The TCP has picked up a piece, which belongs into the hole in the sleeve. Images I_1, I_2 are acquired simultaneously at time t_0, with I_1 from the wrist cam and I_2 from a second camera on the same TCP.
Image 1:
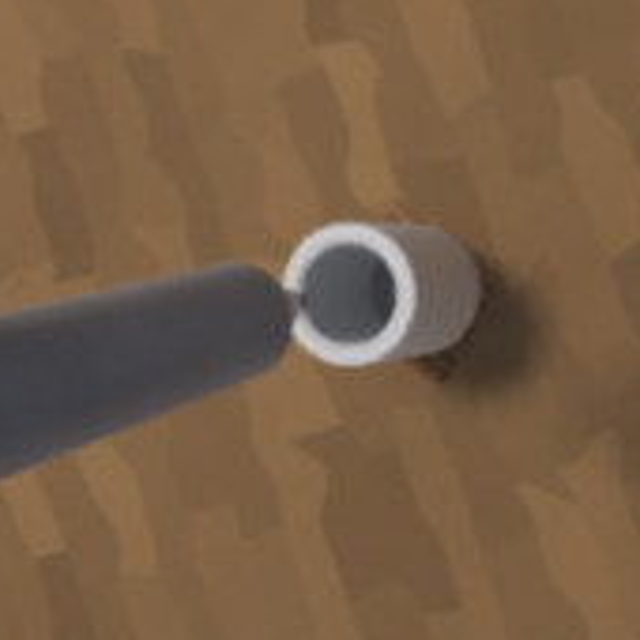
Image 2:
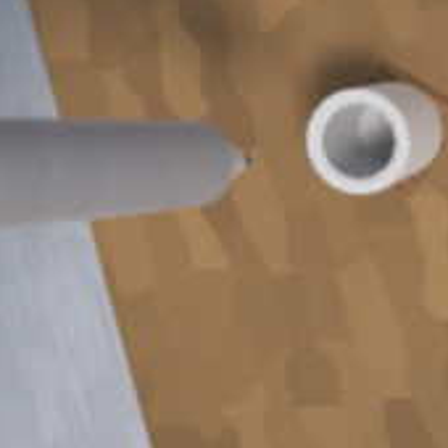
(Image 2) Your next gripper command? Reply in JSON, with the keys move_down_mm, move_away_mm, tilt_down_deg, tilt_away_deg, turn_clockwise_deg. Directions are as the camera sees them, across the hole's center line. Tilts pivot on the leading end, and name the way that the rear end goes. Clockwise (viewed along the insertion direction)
{"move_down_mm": 3.1, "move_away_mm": -10.8, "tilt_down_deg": 5, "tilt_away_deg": -1, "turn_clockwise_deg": 0}
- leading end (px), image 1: (301, 300)
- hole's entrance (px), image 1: (347, 294)
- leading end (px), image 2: (247, 160)
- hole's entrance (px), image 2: (356, 141)
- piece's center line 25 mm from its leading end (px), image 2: (200, 163)
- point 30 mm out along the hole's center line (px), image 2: (322, 152)
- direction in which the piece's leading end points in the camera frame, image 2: [0.45, 0.09, 0.89]
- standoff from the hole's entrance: 49.8 mm
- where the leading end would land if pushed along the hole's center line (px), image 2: (313, 141)
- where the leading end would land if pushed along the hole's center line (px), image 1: (404, 293)
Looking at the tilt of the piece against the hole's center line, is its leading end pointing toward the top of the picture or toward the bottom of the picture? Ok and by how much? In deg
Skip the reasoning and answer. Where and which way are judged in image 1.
4.5 degrees up
